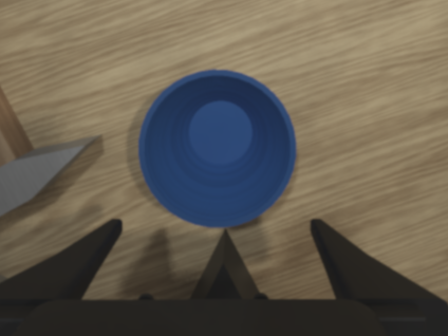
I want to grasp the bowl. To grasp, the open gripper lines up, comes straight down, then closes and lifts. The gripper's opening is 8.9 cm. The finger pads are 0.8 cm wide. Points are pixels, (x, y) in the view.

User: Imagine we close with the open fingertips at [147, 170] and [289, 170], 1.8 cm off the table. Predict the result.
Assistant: It's held firmly, and lifts cleanly.
